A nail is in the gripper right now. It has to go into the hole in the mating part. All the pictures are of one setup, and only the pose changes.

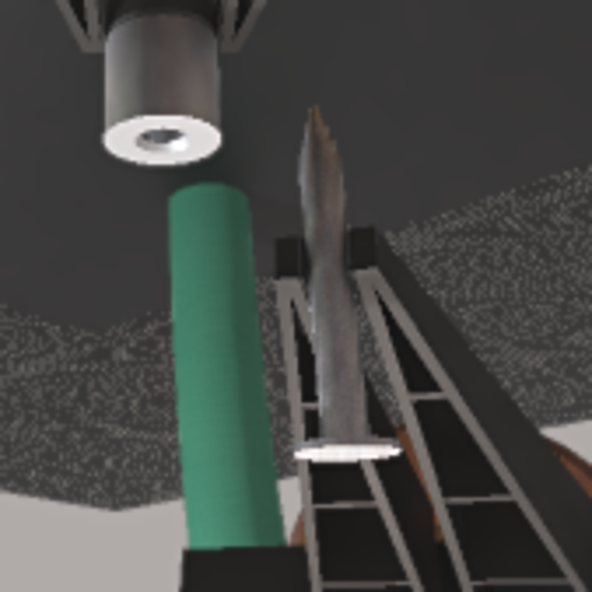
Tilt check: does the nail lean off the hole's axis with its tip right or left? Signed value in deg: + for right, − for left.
0
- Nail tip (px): (314, 106)

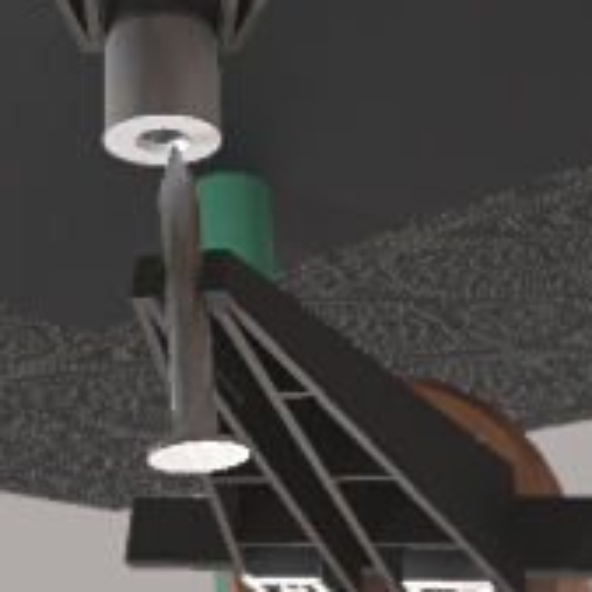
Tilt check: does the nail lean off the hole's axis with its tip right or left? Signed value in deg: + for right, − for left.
-3
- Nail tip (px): (175, 145)

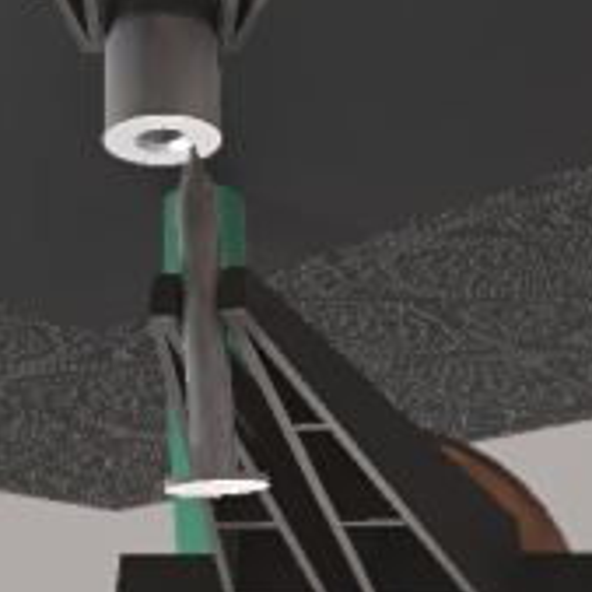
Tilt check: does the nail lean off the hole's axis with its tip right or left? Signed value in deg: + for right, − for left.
-2
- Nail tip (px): (192, 147)

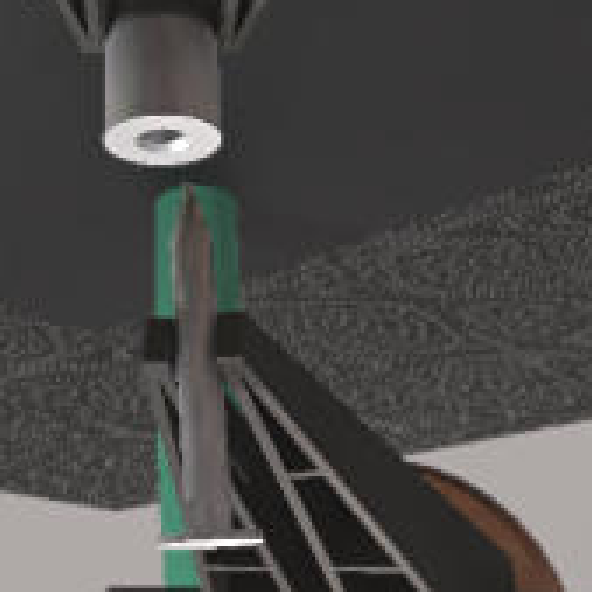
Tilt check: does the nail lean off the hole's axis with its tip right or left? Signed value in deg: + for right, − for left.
-2
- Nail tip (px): (187, 182)

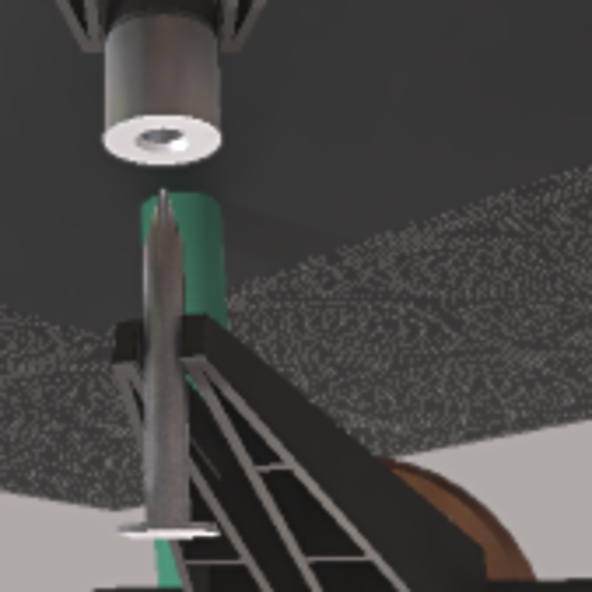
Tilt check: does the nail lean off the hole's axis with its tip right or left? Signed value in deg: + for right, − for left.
0
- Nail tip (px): (163, 190)

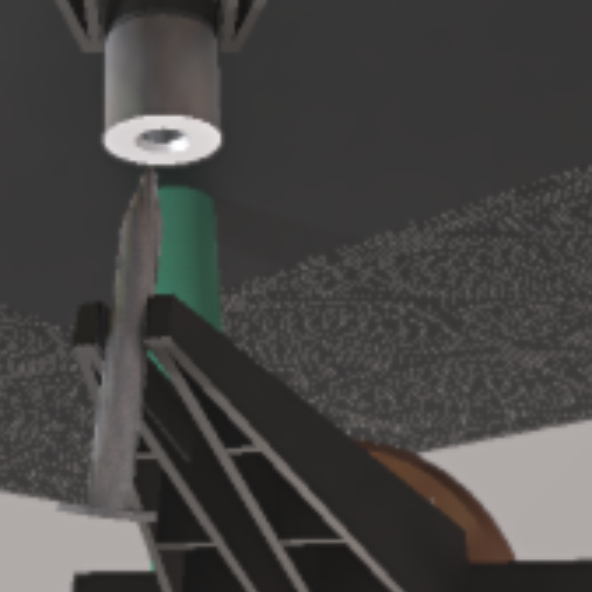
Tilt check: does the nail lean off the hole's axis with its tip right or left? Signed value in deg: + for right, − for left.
7
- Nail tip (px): (150, 165)

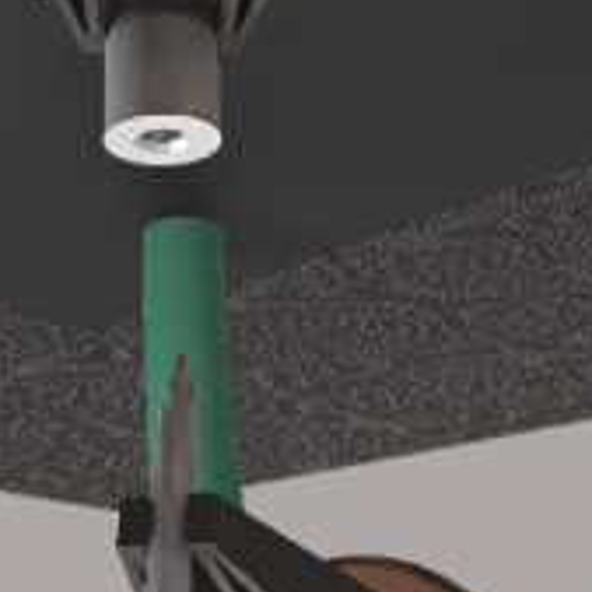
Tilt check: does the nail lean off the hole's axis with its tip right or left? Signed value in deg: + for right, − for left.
4
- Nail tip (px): (181, 353)

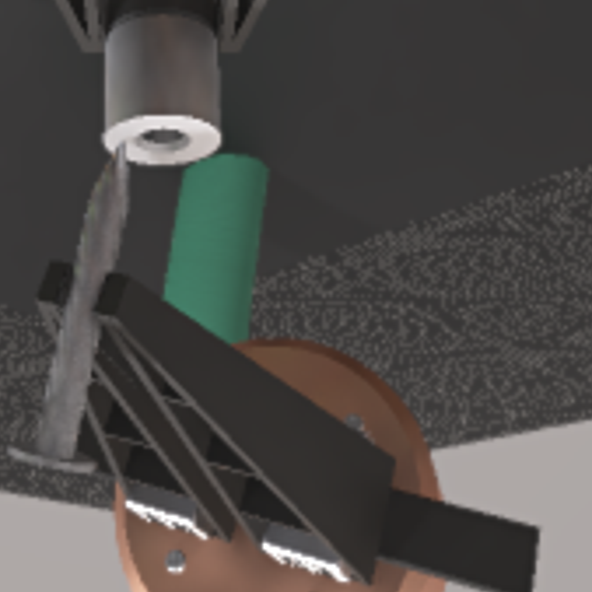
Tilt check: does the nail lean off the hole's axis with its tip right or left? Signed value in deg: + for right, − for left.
12
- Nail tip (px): (122, 141)
